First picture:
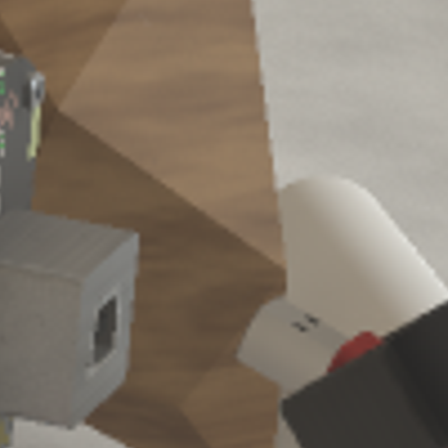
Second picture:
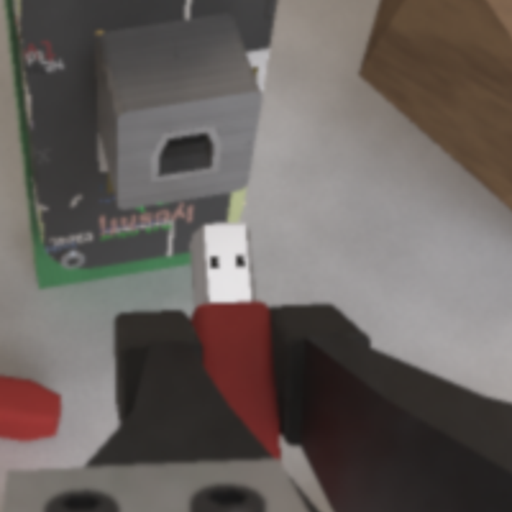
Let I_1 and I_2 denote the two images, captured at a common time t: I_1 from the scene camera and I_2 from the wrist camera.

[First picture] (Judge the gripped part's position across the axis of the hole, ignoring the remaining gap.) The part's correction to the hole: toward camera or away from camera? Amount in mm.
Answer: Away from camera, 1.8 mm.
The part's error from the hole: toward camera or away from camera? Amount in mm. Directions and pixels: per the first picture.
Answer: Toward camera, 1.8 mm.
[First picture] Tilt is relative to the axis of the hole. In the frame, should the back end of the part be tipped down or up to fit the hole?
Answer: up
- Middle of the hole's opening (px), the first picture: (104, 330)
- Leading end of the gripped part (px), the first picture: (257, 325)
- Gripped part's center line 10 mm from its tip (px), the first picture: (324, 364)
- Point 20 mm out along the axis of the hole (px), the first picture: (252, 361)
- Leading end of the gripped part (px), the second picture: (220, 232)
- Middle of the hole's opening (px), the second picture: (186, 154)
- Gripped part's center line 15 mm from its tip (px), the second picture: (228, 334)
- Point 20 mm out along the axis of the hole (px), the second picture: (217, 254)
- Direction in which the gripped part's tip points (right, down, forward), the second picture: [-0.04, -0.98, 0.20]
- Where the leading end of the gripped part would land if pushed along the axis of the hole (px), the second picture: (188, 130)
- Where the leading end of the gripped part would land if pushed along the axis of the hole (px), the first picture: (108, 294)
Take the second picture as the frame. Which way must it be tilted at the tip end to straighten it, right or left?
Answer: left
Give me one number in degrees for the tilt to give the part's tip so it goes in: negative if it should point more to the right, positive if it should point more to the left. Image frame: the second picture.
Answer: +12°
